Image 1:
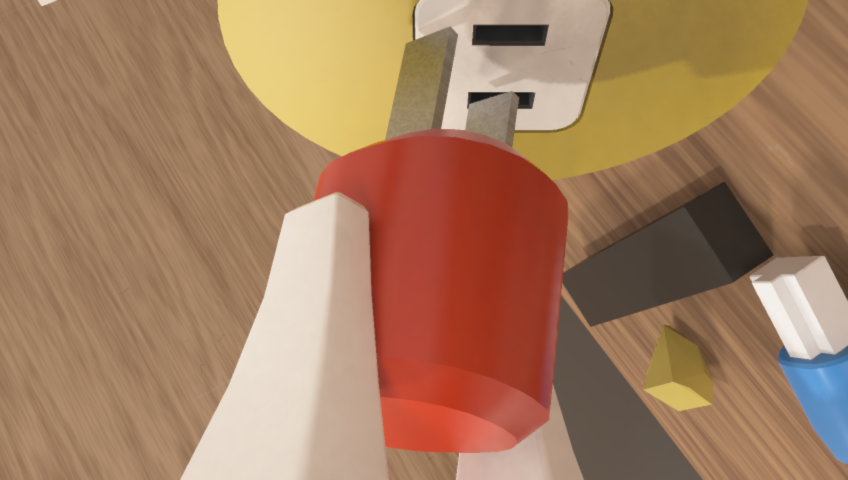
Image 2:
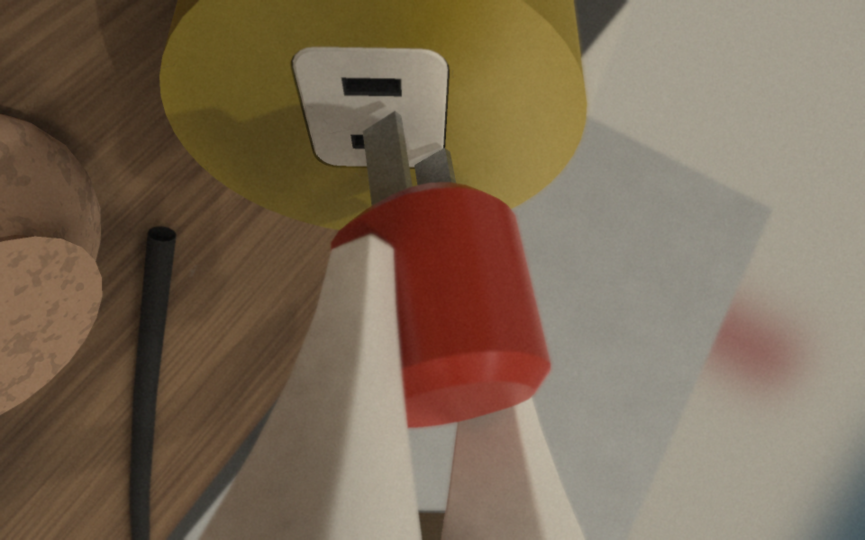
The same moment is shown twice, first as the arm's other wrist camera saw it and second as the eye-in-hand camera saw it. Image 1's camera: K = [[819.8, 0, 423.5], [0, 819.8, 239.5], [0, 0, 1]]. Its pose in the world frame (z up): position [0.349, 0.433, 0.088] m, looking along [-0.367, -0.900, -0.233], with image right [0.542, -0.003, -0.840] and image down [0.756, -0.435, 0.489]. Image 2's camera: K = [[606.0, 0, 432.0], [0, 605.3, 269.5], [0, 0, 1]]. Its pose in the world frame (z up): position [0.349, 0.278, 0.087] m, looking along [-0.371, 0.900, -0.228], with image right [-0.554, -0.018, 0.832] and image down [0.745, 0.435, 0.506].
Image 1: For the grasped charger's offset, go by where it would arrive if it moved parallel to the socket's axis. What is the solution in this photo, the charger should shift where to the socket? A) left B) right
B

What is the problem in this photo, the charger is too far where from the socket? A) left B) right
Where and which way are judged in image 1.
A

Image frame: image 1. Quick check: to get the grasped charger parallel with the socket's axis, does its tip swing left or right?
left

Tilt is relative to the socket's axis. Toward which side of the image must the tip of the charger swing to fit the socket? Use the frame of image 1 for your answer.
Left

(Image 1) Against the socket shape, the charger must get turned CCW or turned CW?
CW

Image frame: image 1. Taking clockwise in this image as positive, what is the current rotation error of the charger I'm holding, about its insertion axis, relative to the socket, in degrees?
-37°

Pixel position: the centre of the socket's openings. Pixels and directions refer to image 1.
(504, 69)

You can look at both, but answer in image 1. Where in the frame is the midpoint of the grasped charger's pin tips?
(464, 68)

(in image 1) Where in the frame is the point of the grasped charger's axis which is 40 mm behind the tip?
(407, 402)

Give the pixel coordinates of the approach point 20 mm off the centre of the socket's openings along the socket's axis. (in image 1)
(511, 216)

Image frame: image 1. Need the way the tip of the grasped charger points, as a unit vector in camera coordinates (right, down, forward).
[0.16, -0.89, 0.43]

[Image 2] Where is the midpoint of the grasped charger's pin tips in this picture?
(407, 140)

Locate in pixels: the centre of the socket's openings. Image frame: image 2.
(375, 116)

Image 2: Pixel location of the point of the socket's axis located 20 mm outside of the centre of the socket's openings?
(368, 229)

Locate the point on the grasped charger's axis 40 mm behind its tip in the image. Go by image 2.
(447, 388)

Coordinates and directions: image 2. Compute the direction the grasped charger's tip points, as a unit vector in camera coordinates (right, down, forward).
[-0.14, -0.89, 0.43]

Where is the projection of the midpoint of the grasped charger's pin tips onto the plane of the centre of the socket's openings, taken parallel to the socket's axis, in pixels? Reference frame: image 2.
(408, 129)

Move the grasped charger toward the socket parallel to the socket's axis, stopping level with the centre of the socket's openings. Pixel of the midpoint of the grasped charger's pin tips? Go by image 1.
(464, 54)

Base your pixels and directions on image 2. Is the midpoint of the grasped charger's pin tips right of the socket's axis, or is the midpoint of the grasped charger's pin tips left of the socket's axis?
right

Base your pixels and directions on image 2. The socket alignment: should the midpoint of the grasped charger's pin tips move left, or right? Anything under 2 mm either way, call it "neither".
left
